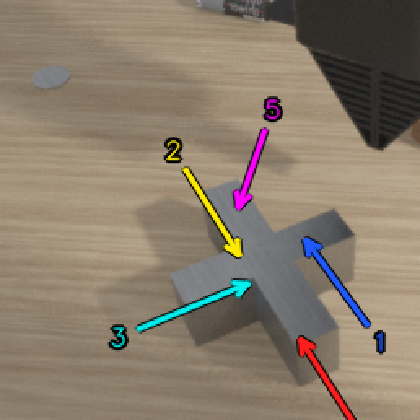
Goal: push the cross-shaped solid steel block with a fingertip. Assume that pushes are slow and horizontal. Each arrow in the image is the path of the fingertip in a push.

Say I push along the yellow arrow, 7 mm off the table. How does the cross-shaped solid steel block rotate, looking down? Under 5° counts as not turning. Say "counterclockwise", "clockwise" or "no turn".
no turn
